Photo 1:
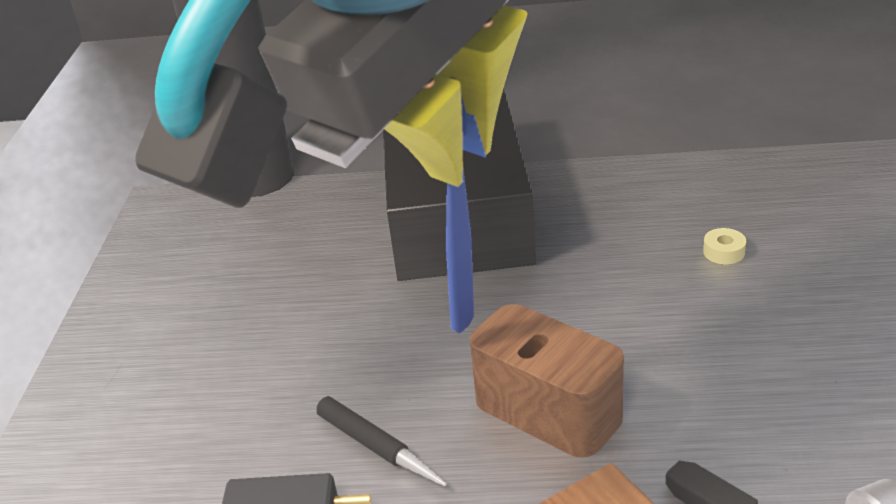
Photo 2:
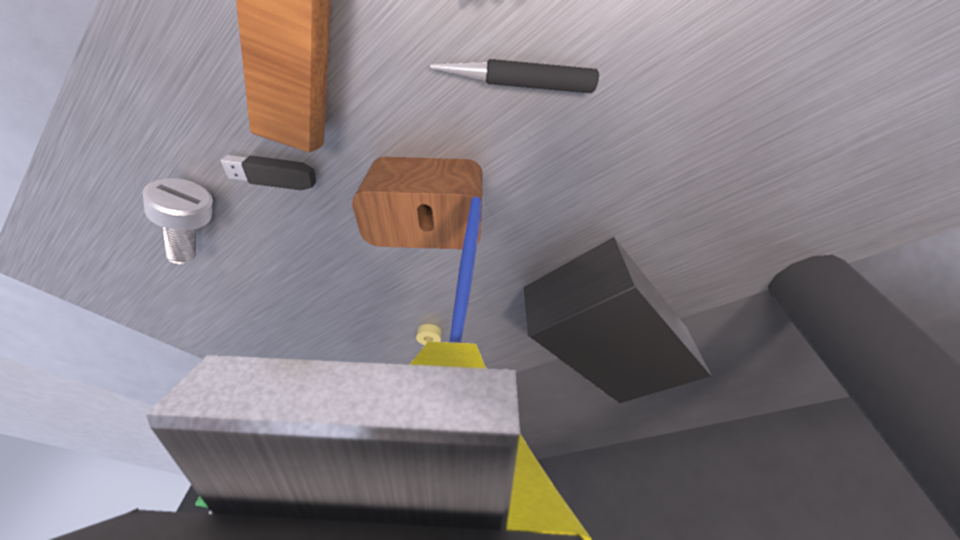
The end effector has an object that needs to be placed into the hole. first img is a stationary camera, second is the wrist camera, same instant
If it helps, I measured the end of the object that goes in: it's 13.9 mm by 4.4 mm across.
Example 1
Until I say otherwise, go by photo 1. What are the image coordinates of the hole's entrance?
(533, 346)

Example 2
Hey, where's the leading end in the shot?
(462, 327)

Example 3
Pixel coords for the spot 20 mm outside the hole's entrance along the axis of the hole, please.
(531, 311)

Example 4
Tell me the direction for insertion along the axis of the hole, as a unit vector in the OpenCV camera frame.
[0.09, 0.81, 0.59]

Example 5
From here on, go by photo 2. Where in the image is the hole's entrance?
(425, 218)

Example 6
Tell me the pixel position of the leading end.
(476, 204)

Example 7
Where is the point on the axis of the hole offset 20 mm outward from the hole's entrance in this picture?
(419, 242)

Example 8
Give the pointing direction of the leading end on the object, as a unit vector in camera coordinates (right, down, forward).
[0.08, -0.69, 0.71]

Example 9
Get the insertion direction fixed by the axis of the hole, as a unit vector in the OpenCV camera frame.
[0.03, -0.69, 0.72]

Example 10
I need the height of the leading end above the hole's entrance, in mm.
8.9 mm

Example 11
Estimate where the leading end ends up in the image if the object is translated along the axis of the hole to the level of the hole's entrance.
(477, 194)

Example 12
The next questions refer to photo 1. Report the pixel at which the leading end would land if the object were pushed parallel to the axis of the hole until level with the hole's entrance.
(464, 343)

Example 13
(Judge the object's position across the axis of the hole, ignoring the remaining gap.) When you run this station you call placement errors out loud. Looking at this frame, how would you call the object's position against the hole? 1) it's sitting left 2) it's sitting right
1

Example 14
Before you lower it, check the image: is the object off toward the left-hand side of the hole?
Yes

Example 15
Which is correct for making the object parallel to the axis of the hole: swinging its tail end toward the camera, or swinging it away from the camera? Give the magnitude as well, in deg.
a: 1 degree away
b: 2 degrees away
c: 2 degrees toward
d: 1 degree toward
b

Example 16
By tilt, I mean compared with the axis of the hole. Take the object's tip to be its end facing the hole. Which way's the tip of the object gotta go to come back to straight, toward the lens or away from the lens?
Toward

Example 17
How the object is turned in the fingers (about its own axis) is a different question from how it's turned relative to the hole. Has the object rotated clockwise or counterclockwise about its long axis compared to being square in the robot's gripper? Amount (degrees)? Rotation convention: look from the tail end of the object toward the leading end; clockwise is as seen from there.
Clockwise, 1 degree

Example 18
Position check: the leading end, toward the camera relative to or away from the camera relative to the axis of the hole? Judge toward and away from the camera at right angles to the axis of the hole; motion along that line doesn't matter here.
Away

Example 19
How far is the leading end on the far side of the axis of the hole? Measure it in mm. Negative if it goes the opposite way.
+5.6

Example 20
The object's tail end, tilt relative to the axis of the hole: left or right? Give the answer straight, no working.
Right

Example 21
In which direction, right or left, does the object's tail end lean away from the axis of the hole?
Right

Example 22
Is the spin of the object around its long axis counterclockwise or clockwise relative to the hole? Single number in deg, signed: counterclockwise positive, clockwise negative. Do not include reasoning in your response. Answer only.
0
